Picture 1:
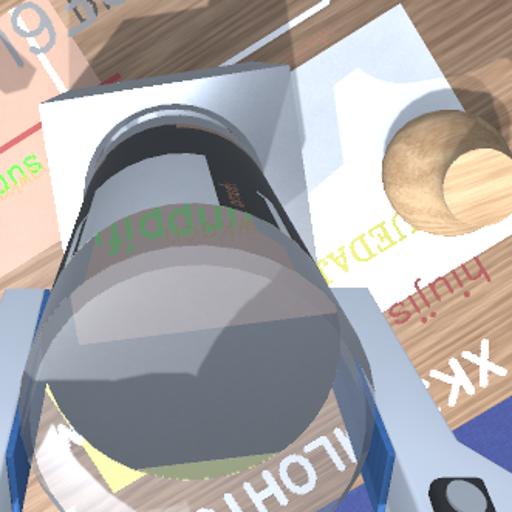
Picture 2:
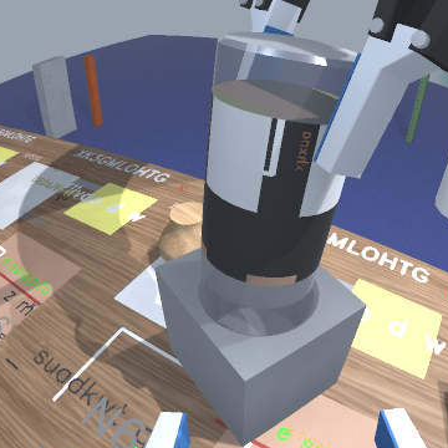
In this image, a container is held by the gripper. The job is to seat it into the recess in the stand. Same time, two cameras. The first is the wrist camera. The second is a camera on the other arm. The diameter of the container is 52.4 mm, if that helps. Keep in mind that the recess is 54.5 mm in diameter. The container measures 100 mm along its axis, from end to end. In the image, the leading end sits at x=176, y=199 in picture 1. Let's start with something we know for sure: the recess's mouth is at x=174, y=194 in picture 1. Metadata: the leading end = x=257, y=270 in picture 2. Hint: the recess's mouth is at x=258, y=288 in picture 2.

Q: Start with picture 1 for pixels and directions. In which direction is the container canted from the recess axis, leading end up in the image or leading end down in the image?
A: Up
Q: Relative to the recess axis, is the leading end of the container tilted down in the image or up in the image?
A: Up
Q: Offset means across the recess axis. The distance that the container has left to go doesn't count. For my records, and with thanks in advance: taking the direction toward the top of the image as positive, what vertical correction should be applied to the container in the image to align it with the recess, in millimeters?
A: -2 mm
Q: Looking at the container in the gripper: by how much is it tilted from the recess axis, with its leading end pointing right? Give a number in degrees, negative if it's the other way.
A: 0
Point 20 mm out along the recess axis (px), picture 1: x=177, y=210
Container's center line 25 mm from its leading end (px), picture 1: x=179, y=230
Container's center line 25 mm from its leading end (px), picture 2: x=265, y=225
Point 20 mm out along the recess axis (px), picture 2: x=261, y=256
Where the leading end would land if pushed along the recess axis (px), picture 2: x=256, y=289
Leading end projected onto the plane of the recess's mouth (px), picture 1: x=174, y=190
